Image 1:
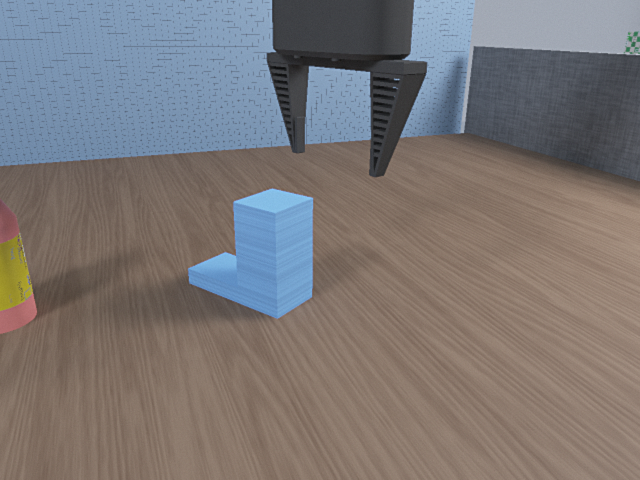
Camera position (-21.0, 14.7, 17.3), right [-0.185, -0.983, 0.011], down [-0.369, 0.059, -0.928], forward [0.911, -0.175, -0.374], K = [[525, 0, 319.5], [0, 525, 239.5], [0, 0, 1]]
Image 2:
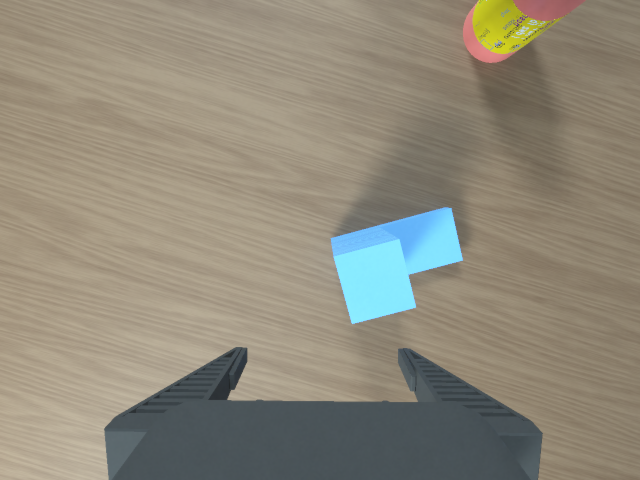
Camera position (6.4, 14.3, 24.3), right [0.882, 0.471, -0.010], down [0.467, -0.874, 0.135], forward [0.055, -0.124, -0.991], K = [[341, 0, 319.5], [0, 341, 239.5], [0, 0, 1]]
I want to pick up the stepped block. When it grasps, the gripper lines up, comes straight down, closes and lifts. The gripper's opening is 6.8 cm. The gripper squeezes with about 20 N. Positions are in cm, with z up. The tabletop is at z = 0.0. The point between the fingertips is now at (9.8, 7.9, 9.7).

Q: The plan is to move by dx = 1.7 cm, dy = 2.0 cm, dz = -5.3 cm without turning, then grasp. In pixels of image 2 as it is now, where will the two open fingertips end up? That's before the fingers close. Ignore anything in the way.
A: (306, 298) and (419, 299)

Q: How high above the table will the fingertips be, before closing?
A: 4.4 cm

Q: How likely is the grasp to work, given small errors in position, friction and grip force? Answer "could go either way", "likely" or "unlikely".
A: unlikely

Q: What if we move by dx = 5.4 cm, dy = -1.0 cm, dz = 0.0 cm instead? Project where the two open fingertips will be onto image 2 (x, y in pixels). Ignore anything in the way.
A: (341, 423) and (487, 425)

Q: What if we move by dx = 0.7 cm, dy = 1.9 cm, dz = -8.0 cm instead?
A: (295, 280) and (395, 281)

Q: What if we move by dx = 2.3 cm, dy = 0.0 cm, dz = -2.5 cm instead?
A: (297, 351) and (426, 352)

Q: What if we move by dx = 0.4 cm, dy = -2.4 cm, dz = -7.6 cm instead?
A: (261, 333) and (361, 334)
